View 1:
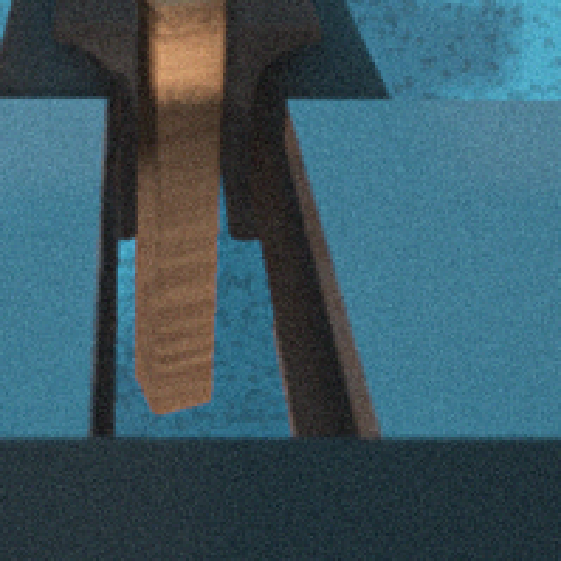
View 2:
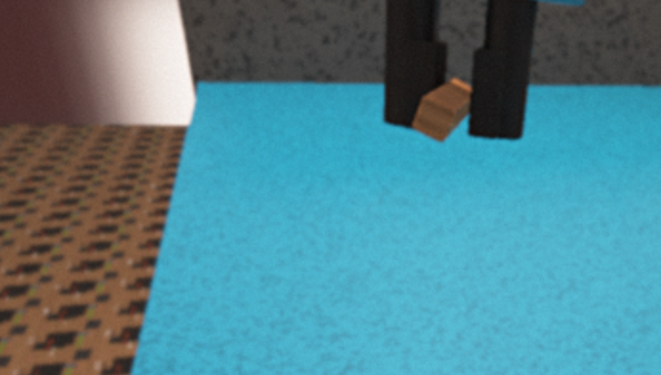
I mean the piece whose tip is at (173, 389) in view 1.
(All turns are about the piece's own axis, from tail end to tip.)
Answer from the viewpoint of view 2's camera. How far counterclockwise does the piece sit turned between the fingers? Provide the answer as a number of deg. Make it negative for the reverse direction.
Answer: -19

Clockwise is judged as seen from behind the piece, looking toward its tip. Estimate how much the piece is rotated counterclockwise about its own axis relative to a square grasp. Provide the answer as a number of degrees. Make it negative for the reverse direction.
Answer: 19

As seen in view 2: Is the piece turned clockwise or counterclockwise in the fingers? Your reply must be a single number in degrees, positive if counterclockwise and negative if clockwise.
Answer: -19
